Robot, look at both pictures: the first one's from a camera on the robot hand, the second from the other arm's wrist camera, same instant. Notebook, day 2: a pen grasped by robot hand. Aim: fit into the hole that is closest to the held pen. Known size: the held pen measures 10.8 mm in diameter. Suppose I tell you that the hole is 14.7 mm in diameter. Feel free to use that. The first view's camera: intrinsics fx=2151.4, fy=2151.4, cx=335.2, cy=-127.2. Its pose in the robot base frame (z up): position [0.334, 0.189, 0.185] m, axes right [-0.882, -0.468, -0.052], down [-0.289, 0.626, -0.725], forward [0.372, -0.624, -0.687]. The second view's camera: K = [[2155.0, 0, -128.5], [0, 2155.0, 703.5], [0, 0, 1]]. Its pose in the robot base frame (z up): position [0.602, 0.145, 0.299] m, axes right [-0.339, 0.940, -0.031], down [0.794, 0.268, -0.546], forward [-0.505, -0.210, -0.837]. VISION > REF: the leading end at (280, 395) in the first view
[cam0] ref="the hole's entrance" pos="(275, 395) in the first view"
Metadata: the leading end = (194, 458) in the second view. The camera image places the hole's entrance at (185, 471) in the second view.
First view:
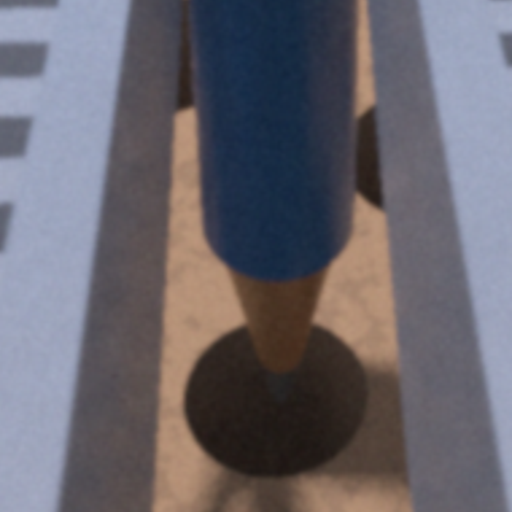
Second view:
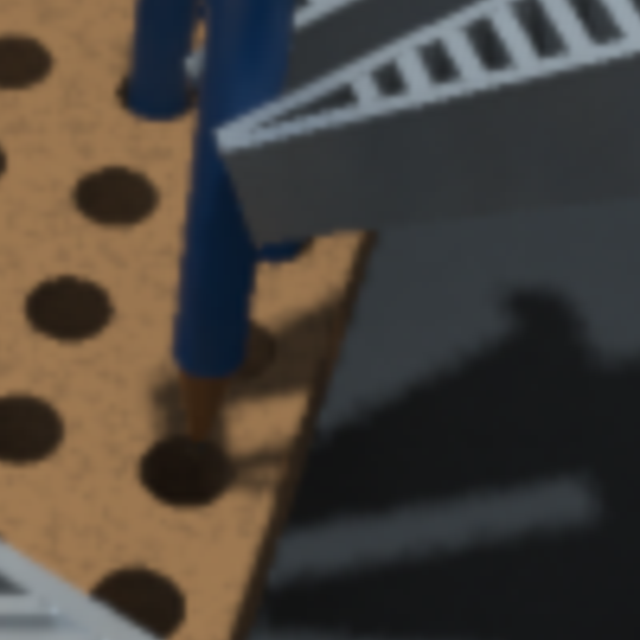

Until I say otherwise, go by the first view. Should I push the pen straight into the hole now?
Not yet. Swing the pen's back end 3 degrees left, pivoting on its leading end. Move the pen 1.5 mm away from the camera. Then slide it straight in.
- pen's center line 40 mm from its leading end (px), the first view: (275, 53)
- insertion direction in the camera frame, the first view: [0.05, 0.72, 0.69]
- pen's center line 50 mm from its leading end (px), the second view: (226, 204)
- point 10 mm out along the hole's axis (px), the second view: (191, 429)
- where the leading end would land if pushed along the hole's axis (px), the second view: (193, 467)
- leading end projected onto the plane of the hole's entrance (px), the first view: (282, 410)
